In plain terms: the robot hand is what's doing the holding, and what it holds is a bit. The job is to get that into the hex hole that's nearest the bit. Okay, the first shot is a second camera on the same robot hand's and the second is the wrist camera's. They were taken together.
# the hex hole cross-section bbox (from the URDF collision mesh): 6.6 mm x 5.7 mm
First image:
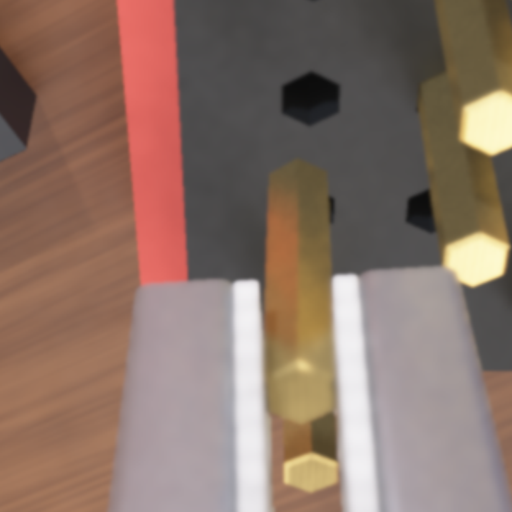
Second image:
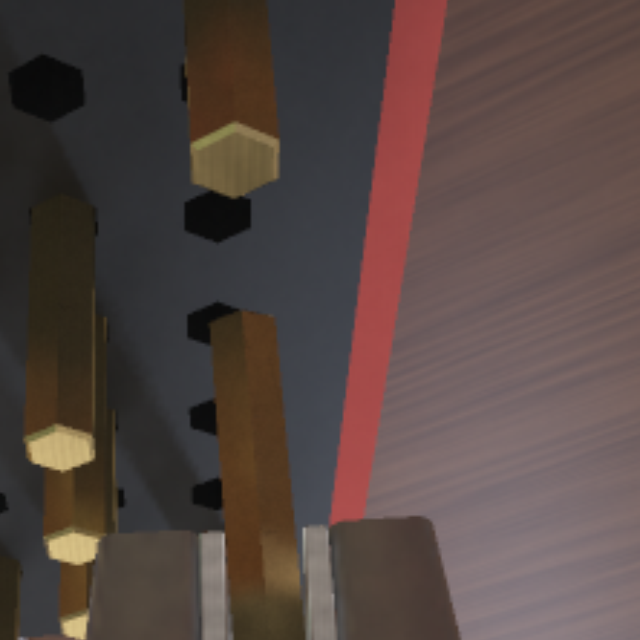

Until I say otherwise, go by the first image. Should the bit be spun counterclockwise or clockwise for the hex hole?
Clockwise

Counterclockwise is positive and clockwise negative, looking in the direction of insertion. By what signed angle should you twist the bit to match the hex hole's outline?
-3°

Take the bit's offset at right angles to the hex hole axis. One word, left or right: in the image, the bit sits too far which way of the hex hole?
left

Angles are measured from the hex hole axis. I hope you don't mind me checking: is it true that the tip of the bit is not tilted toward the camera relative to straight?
Yes
